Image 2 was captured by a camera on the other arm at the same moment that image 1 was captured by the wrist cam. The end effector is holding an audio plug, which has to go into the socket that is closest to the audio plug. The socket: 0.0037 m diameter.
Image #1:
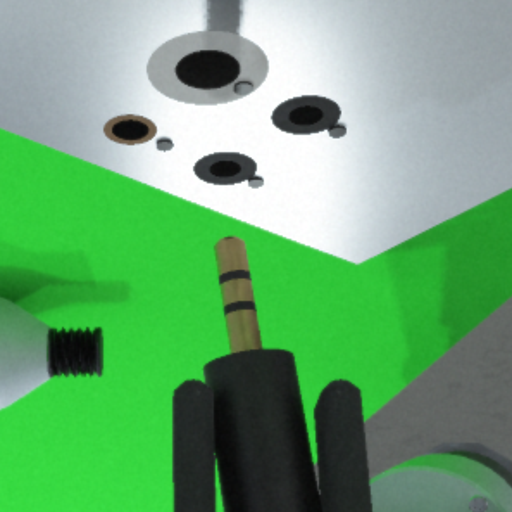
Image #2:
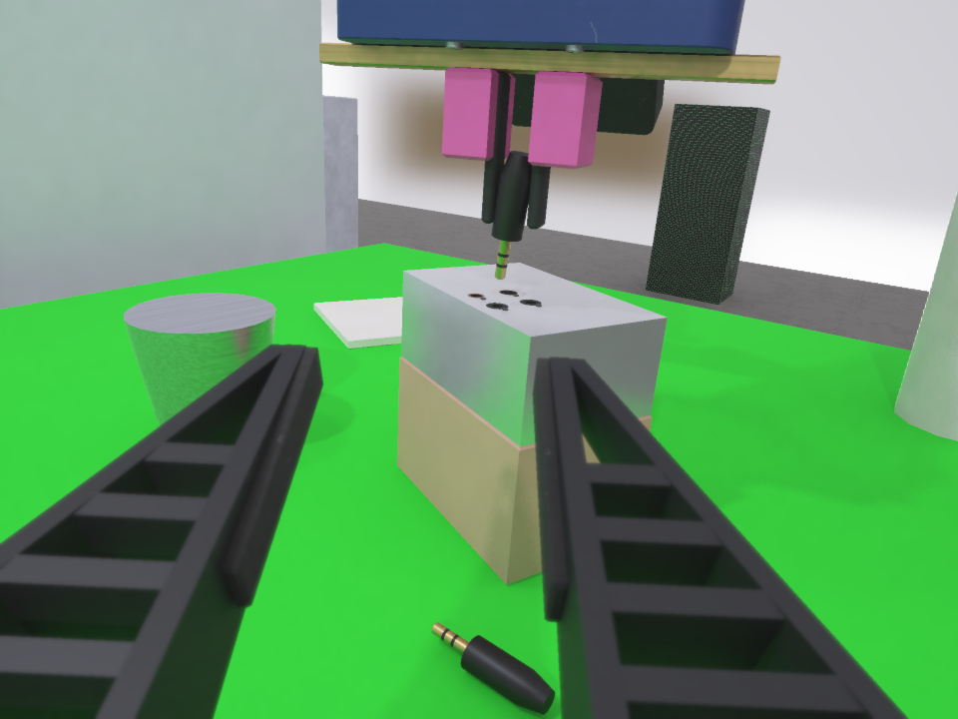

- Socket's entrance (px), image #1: (225, 168)
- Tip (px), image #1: (228, 240)
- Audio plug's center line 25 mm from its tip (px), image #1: (265, 467)
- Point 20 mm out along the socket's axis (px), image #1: (231, 330)
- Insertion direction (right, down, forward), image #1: [0.00, -0.87, 0.49]
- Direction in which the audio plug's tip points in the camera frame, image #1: [-0.12, -0.91, 0.40]
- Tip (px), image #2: (499, 278)
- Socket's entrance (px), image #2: (497, 306)
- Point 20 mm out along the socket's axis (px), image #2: (501, 245)
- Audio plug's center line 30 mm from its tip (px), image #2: (515, 185)
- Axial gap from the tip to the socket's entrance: 9.3 mm
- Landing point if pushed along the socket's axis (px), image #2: (497, 306)
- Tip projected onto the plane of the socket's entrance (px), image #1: (226, 168)
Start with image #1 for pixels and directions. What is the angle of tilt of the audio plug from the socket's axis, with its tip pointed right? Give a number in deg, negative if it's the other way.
-6.7
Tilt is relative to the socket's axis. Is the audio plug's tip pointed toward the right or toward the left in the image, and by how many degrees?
Toward the left, 6.7°
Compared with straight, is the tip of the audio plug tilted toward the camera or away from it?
The tip is tilted 6.2° toward the camera.
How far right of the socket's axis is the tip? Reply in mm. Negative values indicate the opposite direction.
+0.1
